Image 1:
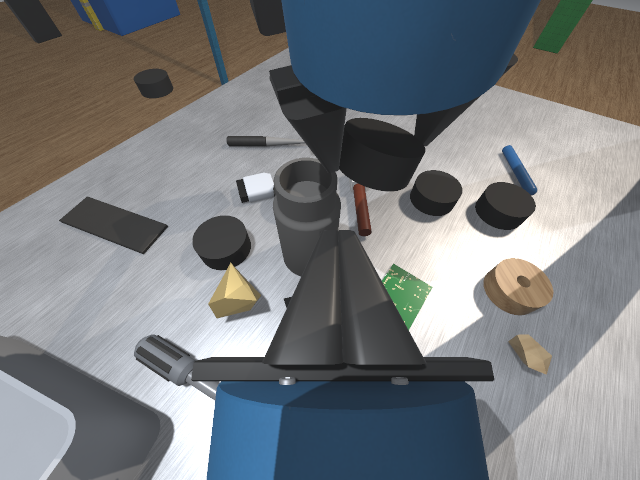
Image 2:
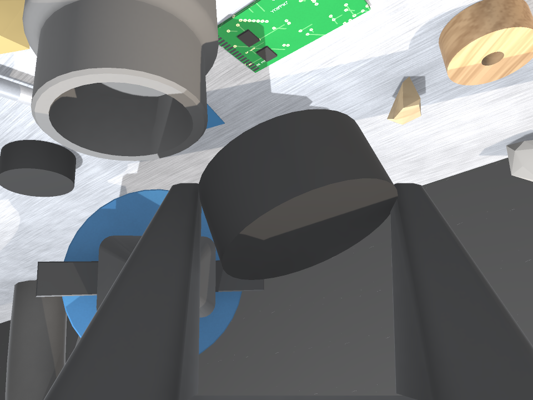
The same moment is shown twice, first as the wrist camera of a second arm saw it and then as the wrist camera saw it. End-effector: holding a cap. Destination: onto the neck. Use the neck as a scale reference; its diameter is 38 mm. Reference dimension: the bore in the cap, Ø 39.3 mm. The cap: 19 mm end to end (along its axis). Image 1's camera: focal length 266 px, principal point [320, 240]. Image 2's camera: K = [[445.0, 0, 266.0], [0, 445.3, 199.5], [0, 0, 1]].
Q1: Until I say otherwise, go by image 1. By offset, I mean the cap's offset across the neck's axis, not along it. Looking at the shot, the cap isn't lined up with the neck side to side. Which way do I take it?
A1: Left
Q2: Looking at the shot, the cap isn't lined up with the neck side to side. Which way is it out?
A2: Right
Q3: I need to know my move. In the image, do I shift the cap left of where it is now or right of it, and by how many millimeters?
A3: Left of it, 37.8 mm
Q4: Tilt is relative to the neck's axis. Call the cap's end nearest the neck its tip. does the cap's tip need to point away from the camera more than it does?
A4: yes
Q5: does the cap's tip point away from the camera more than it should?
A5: no
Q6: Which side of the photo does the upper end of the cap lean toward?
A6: The right.
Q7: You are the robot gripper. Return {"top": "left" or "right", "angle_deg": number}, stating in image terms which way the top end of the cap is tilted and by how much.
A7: {"top": "right", "angle_deg": 11.0}
